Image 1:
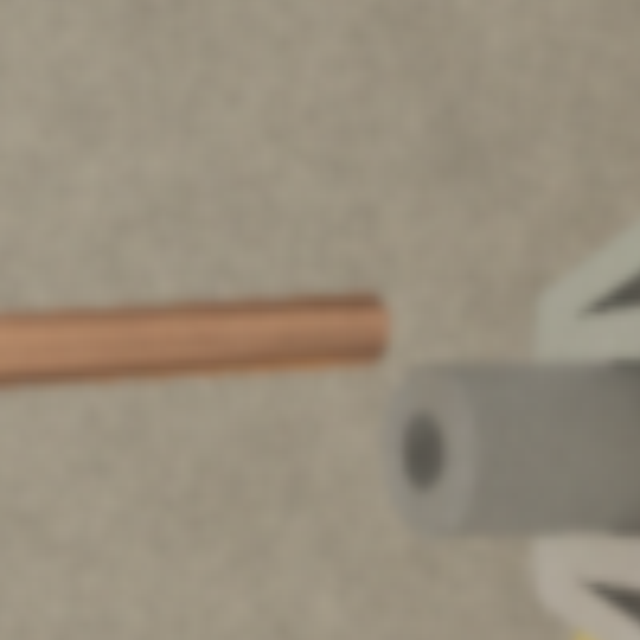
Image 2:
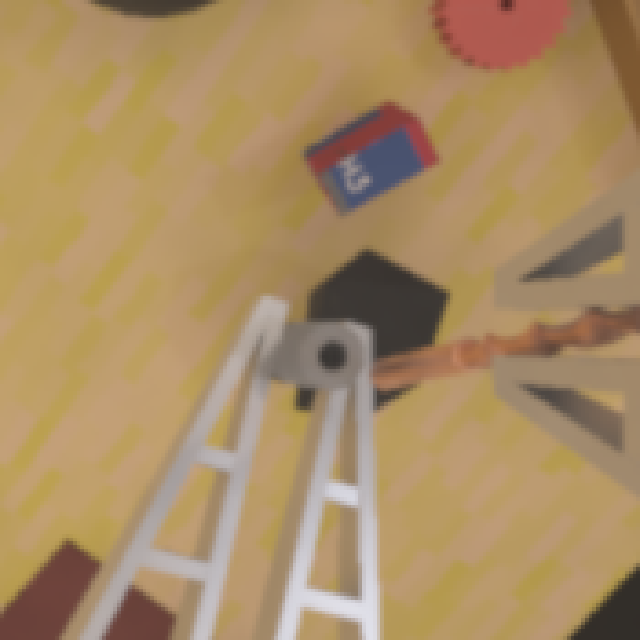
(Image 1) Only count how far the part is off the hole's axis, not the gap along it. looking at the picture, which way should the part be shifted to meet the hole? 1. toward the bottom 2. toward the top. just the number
1
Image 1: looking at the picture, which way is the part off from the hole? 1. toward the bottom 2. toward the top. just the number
2
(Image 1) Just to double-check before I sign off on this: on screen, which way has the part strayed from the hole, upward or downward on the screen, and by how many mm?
Upward, 7.6 mm
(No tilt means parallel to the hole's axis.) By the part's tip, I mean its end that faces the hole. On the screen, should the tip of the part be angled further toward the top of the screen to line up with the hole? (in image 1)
No
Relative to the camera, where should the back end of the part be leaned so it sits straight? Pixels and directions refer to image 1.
Toward the camera
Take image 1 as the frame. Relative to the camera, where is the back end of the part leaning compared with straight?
Away from the camera
